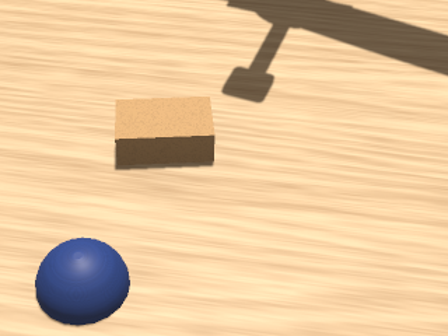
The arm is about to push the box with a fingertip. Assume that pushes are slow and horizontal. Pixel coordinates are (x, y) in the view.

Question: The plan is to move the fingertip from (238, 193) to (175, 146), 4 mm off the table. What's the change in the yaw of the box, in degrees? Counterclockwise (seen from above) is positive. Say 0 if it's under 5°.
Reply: 18
